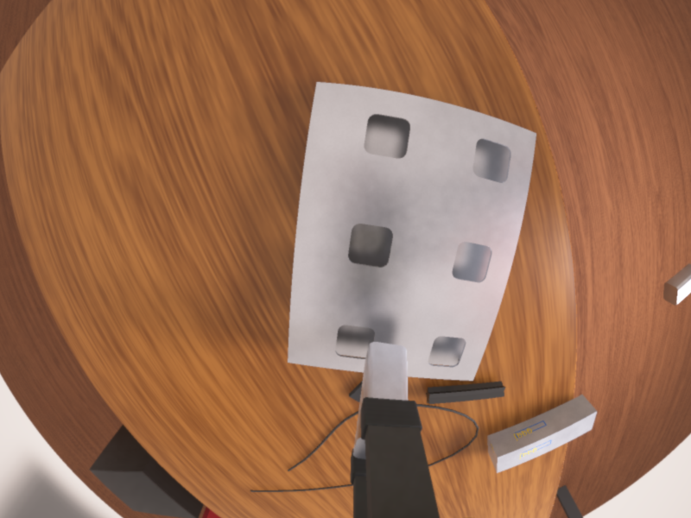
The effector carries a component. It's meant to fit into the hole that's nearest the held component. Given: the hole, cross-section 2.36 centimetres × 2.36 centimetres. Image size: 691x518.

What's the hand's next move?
Swing the component's tail end 7° right and 11° toward the camera, pivoting on its tip. Shift the component 17.9 mm left and 2.5 mm toward the camera. Then push it straight in.
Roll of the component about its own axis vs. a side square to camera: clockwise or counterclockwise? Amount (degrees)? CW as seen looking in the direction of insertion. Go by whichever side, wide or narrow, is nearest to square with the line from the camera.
clockwise, 9°
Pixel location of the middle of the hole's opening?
[354, 342]
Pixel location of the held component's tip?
[385, 357]
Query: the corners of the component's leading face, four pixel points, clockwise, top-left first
[369, 340], [408, 346], [399, 372], [363, 367]
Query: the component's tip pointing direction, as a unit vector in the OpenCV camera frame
[0.11, -0.53, 0.84]
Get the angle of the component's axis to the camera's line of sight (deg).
45°
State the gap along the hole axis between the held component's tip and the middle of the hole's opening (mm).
16.5 mm
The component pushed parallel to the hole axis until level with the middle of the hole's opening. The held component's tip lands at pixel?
[382, 343]
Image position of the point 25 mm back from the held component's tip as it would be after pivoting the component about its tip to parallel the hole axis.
[389, 383]
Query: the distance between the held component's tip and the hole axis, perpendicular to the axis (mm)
18.0 mm
